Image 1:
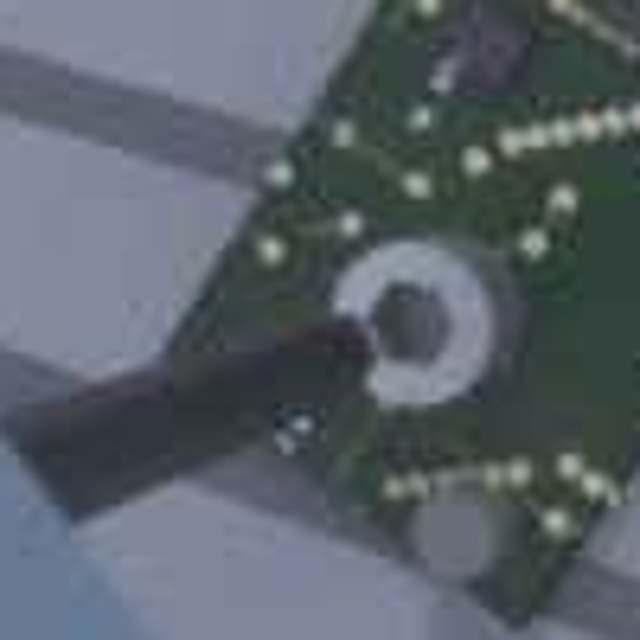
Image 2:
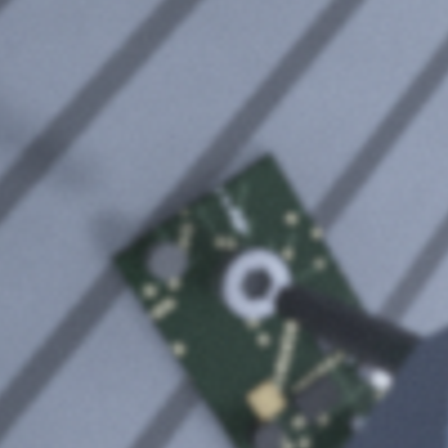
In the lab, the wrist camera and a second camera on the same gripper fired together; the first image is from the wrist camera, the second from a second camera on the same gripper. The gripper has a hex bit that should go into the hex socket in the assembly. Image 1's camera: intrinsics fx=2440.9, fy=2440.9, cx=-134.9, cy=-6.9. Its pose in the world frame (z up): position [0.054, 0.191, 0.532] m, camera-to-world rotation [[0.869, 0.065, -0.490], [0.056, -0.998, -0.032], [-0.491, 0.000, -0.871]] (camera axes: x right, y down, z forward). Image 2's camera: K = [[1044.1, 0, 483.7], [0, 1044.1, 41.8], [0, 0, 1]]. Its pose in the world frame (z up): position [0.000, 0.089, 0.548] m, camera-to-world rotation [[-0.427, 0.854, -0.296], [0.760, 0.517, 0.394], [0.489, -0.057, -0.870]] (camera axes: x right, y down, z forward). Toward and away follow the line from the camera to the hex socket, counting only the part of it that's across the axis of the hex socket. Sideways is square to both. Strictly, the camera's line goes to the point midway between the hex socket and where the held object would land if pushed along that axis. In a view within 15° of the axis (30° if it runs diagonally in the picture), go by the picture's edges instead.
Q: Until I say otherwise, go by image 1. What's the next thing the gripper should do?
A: It's lined up and straight, so push it straight in.
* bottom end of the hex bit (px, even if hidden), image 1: [334, 352]
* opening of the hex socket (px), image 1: [410, 323]
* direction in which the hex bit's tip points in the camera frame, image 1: [0.49, 0.00, 0.87]
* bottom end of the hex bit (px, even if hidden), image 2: [288, 299]
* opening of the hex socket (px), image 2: [257, 284]
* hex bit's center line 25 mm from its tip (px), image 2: [338, 324]
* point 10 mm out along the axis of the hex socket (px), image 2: [272, 292]
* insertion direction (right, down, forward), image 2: [-0.49, 0.06, 0.87]
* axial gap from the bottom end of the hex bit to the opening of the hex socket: 19 mm
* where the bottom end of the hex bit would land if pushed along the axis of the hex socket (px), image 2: [257, 284]
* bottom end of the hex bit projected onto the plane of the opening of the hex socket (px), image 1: [411, 322]
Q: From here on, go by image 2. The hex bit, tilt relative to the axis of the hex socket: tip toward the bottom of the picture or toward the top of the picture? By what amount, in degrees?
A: 0 degrees
